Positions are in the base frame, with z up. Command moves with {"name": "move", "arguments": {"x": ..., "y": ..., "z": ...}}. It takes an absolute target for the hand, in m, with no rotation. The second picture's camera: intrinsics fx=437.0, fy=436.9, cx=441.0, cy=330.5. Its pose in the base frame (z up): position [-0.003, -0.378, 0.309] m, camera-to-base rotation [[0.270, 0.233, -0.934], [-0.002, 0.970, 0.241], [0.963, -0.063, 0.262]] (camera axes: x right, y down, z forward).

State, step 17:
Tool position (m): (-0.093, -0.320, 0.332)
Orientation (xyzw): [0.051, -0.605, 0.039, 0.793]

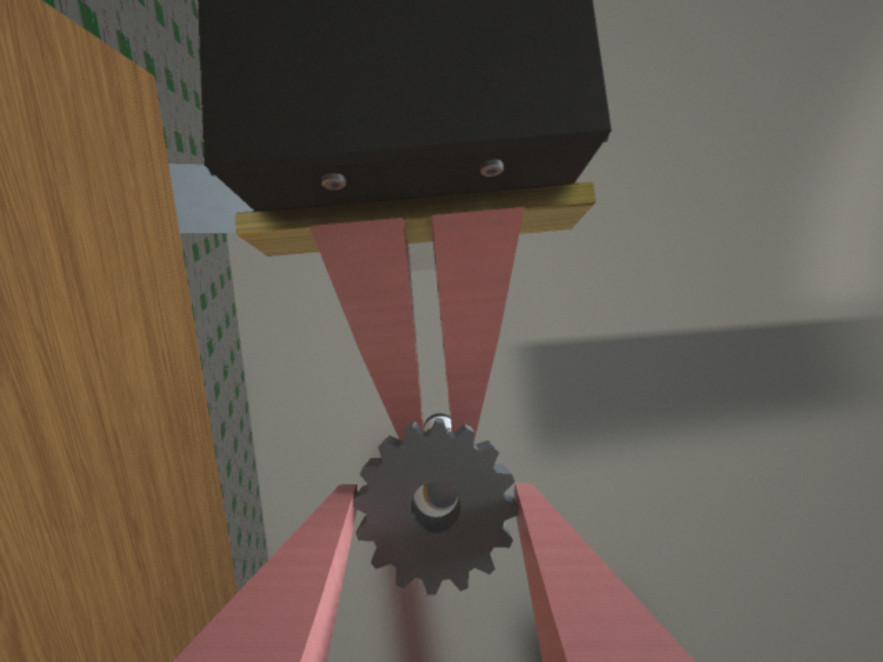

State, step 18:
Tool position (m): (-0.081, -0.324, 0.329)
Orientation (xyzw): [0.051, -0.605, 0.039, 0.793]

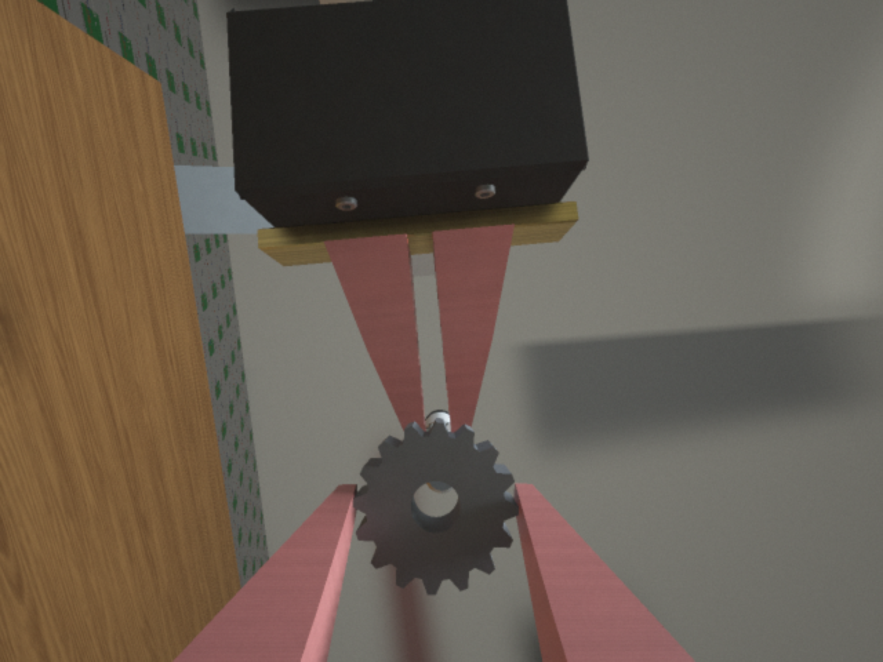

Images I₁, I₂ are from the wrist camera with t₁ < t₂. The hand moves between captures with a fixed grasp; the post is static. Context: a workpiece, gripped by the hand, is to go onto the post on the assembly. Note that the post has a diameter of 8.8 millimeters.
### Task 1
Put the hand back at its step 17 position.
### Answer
{"name": "move", "arguments": {"x": -0.093, "y": -0.320, "z": 0.332}}
